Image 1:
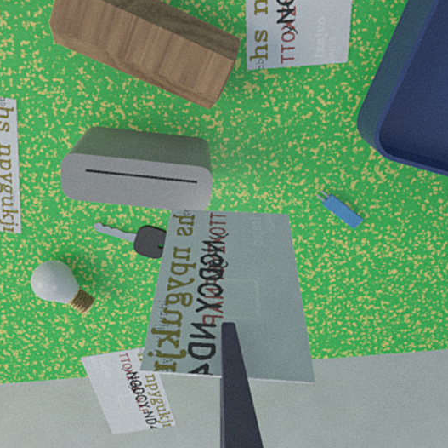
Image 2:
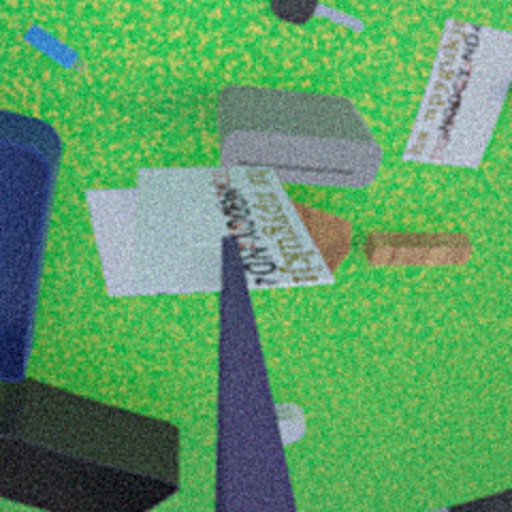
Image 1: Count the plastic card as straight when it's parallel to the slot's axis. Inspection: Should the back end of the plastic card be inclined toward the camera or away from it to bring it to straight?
The back end should be inclined 11.0° toward the camera.

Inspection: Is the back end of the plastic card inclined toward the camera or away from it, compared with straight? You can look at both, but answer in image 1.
The back end is inclined 11.0° away from the camera.

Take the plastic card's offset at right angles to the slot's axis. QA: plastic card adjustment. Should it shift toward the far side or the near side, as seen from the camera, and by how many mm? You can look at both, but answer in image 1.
Near side, 8.2 mm

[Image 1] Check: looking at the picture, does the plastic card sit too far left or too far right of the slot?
Too far right

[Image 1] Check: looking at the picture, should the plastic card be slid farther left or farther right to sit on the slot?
Farther left

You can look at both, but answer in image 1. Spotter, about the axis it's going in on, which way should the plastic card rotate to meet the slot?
Clockwise

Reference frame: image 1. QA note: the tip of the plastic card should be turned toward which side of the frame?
Left
